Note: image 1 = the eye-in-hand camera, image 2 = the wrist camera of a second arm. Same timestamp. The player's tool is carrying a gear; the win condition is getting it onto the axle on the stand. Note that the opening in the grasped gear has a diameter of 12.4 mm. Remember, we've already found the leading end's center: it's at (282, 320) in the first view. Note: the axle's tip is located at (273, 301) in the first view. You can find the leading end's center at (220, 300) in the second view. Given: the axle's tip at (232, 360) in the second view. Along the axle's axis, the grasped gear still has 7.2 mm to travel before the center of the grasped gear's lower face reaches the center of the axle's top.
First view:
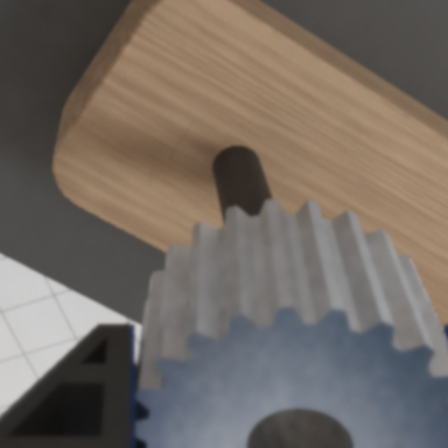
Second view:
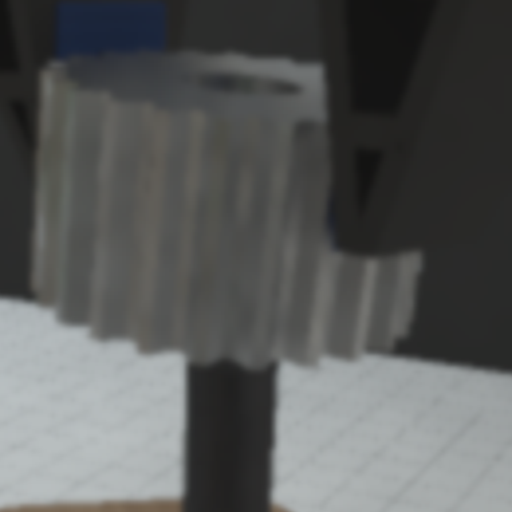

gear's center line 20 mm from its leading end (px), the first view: (297, 428)
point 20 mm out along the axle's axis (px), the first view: (300, 399)
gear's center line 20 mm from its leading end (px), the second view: (240, 113)
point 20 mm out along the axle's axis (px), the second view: (239, 178)
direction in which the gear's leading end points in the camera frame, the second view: [-0.08, 0.92, 0.38]
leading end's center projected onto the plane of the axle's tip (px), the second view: (218, 364)
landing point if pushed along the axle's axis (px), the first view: (274, 289)
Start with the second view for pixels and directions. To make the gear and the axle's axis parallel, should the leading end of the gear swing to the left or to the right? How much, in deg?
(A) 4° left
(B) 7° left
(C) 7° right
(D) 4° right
D
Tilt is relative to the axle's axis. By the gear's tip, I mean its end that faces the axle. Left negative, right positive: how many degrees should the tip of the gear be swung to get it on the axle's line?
4°
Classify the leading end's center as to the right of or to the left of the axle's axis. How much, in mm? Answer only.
left, 2 mm
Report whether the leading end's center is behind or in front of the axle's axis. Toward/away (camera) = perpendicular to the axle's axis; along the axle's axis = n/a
in front
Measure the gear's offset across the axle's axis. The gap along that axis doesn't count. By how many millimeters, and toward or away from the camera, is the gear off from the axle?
2 mm toward the camera.
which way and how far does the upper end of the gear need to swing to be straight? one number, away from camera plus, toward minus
+5°
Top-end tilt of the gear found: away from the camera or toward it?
The top end is tilted 5° toward the camera.
